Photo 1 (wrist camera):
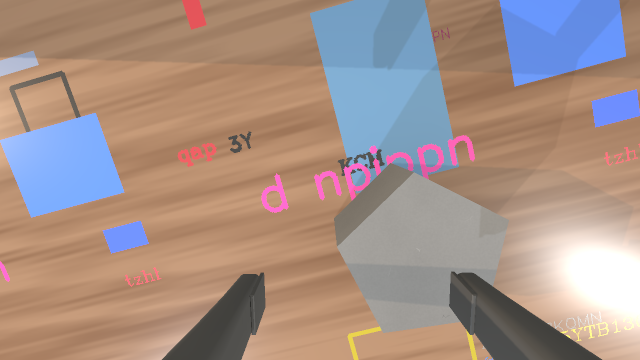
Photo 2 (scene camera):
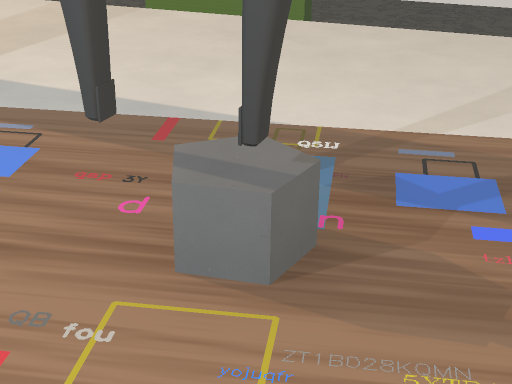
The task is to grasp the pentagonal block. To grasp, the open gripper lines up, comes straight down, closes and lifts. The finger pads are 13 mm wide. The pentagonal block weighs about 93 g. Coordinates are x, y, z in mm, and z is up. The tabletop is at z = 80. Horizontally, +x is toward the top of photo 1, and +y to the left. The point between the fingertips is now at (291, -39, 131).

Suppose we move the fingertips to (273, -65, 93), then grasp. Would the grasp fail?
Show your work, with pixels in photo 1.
Open fingertips: (335, 286) and (469, 285)
Their height above the table: 13 mm
Way in: clear.
The fingers overlap it by 26 mm from their tips.
Width at the pads: 44 mm
Once gripped, the pads press on it about 20° from head-on.
Weight: about 93 g
Center of mass: (410, 241), 25 mm horizontally from the middle of where it's gripped
The pads can hold that.
Answer: No

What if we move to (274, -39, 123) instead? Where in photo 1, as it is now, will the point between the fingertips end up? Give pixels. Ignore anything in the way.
(353, 321)

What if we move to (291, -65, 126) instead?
(427, 282)

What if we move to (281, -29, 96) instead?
(326, 270)

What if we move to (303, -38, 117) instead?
(349, 240)

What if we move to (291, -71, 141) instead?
(465, 306)

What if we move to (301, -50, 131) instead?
(388, 261)

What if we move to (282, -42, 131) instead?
(363, 315)
